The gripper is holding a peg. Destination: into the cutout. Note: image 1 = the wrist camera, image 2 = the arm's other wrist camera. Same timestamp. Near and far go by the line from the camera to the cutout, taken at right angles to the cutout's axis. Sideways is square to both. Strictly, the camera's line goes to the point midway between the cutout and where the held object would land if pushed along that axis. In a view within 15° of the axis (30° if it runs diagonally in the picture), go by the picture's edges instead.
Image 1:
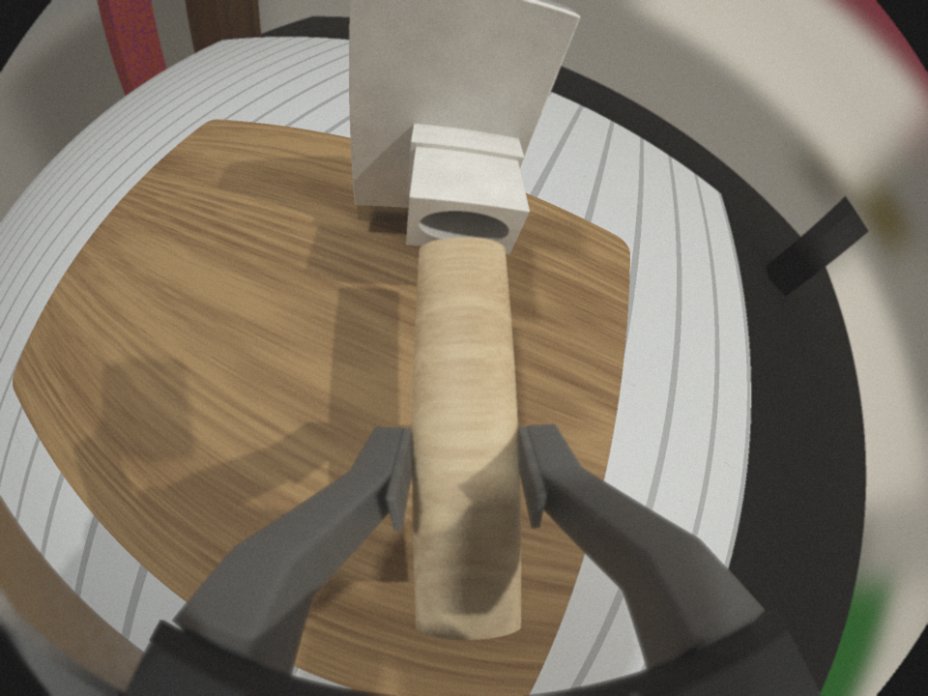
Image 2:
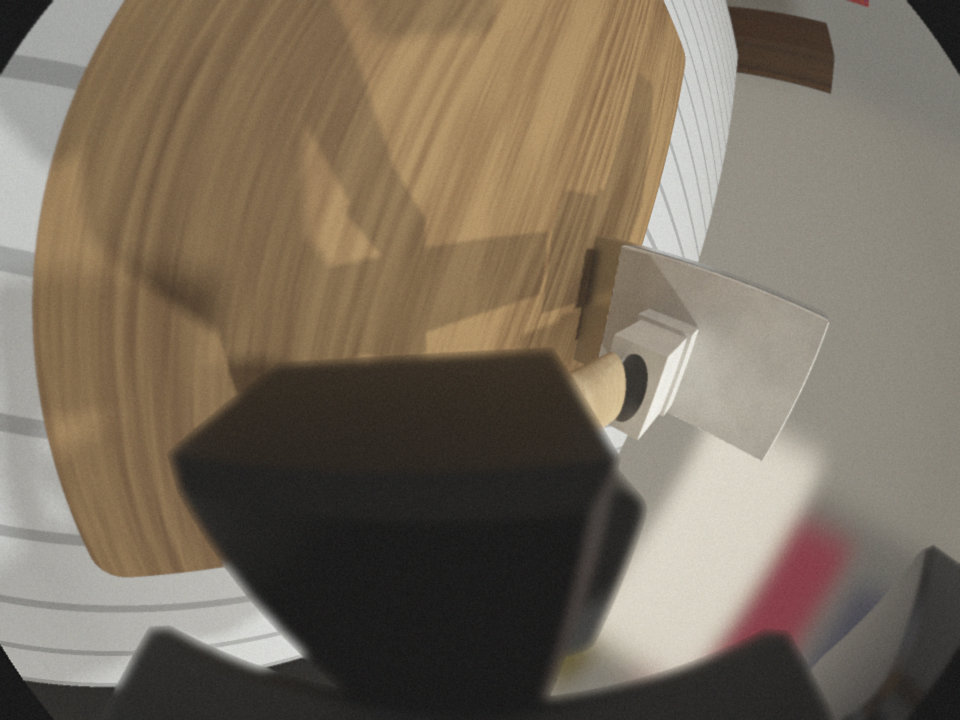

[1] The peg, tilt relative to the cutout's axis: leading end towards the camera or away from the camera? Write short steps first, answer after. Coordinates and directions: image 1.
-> If it were straight, the peg would be seen about 50° from end-on
It's seen about 53° from end-on
Its rear end leans 53 - 50 = 3° away from the camera, so its leading end points towards the camera
Answer: Towards

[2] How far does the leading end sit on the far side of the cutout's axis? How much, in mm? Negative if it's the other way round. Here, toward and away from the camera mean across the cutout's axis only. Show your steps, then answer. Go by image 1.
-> Image 1: leading end at (462, 249), cutout at (464, 227)
Image 2: leading end at (609, 388), cutout at (627, 389)
Let g be the gap along the axis, d the offset away from image 1's camera, and s the offset to the right in image 1
s ≈ -1.2 mm
In image 1 it looks 7.5 mm out along the axis: 0.72 g + 0.7 d + 0.01 s = 7.5
In image 2 it looks -4.9 mm across the axis (down is positive): -0.78 d + 0.63 s = -4.9
Solving: g = 5.3 mm, d = 5.3 mm
Answer: 5.3

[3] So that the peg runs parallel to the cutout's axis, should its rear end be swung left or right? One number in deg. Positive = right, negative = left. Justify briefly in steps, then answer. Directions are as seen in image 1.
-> Leading end at (462, 249)
50 mm back along its center line: (464, 398)
If it were straight, that would be at (466, 395)
The difference has a component of 2.6 px left
At about 3.66 px/mm, that's 2.6 / 3.66 = 0.7 mm
Its rear end leans asin(0.7 / 50) = 1° that way, so its leading end points right
Answer: 1

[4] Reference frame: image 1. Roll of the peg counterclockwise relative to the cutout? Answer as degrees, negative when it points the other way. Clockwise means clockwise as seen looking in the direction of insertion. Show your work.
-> Across its leading end, its midline runs from (420, 250) to (504, 249)
Matched to the cutout, that would run from (420, 246) to (502, 254)
So it's rolled about 11° counterclockwise
Answer: 11

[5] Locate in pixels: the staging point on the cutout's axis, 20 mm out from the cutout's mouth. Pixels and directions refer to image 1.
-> (466, 275)

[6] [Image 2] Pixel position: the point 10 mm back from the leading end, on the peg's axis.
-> (596, 397)

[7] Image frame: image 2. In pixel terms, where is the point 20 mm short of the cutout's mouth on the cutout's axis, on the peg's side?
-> (604, 410)

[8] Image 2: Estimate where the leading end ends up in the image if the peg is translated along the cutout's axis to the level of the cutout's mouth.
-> (615, 383)

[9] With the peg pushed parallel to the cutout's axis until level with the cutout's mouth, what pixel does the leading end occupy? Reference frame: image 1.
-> (461, 238)

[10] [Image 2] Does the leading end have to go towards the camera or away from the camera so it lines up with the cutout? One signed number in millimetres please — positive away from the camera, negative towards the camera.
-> -2.6

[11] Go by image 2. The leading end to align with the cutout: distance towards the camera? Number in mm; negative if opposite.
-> 2.6
